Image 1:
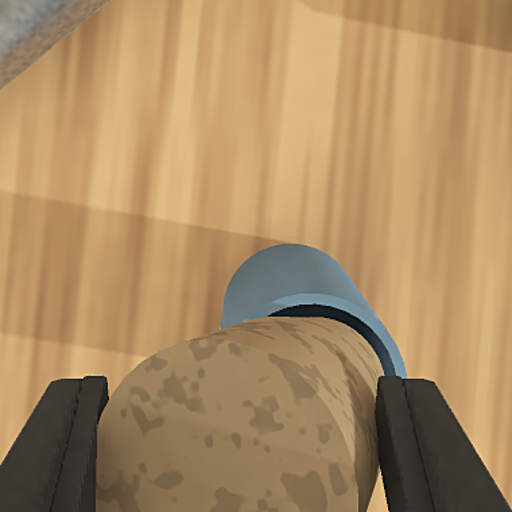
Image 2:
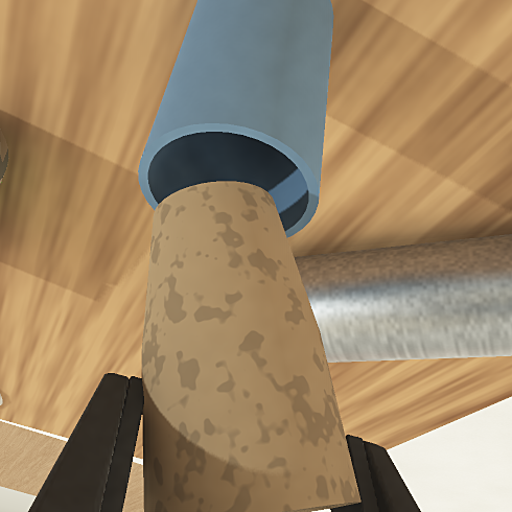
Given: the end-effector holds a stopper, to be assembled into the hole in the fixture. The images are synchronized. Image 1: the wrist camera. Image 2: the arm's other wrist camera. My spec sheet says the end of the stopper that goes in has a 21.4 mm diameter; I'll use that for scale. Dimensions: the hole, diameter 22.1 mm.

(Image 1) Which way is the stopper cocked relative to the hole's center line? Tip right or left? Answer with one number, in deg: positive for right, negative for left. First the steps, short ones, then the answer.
Tip at [320, 384]
30 mm back along its center line: [242, 460]
If it were straight, that would be at [355, 504]
The difference has a component of 98.1 px left
At about 11.63 px/mm, that's 98.1 / 11.63 = 8.4 mm
Its back end leans asin(8.4 / 30) = 16° that way, so its tip points right
So: 16
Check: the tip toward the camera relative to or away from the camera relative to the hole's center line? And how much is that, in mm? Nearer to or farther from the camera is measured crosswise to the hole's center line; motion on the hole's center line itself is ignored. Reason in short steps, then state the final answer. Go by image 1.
Image 1: tip at [320, 384], hole at [311, 391]
Image 2: tip at [214, 213], hole at [227, 191]
Let g be the gap along the axis, d the offset away from image 1's camera, and s the offset to the right in image 1
s ≈ 1.3 mm
In image 1 it looks -0.4 mm out along the axis: 0.33 g + 0.94 d - 0.02 s = -0.4
In image 2 it looks 3.2 mm out along the axis: 0.76 g - 0.64 d + 0.08 s = 3.2
Solving: g = 2.9 mm, d = -1.4 mm
So: Toward, 1.4 mm
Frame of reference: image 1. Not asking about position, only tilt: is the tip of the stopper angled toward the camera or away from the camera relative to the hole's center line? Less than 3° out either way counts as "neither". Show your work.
Tip at [320, 384]
30 mm back along its center line: [242, 460]
If it were straight, that would be at [355, 504]
The difference has a component of 63.0 px toward the camera
At about 11.75 px/mm, that's 63.0 / 11.75 = 5.4 mm
Its back end leans asin(5.4 / 30) = 10° that way, so its tip points away from the camera
So: Away
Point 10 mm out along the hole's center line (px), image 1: [319, 421]
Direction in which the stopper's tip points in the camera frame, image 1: [0.32, 0.12, 0.94]
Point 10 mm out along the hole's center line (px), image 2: [214, 251]
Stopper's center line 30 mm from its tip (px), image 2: [245, 451]
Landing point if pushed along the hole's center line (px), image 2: [218, 197]
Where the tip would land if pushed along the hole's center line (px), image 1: [317, 377]
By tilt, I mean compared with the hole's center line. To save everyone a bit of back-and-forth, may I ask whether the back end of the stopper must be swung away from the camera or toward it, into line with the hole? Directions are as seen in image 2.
Toward
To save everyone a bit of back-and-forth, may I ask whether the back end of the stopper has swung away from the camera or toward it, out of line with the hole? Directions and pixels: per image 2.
Away
